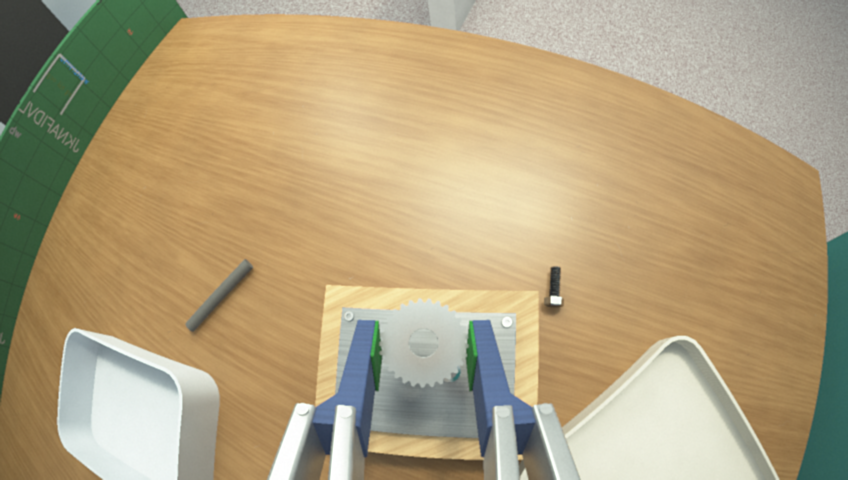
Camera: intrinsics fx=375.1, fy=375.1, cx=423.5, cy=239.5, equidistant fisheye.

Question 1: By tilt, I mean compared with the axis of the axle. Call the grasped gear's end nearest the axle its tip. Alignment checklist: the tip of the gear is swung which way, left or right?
left
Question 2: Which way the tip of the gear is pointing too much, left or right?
It points too much to the left.
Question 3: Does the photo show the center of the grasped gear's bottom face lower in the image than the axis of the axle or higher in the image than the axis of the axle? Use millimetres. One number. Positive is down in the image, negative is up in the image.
-13.7
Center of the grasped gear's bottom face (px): [423, 343]
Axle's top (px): [449, 371]
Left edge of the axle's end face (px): [442, 371]
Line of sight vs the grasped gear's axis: 0°
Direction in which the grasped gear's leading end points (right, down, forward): [0.00, 0.27, 0.96]
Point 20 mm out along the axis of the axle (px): [447, 372]
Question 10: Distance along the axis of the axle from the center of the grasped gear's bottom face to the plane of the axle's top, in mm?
Can't tell exactly when looking along the axis: probably 15 to 36 mm. A side view would help.
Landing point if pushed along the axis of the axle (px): [428, 345]
